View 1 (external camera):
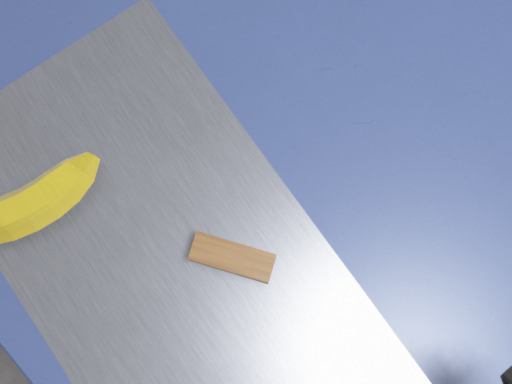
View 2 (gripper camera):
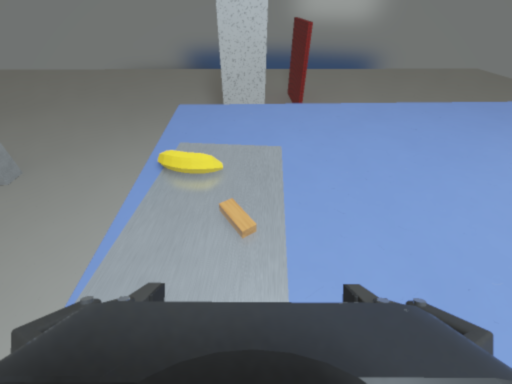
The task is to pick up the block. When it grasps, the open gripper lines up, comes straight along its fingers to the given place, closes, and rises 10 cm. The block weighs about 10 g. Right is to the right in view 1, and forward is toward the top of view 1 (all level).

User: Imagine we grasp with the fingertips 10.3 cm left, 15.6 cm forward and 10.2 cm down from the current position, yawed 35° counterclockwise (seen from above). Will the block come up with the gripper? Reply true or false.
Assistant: false
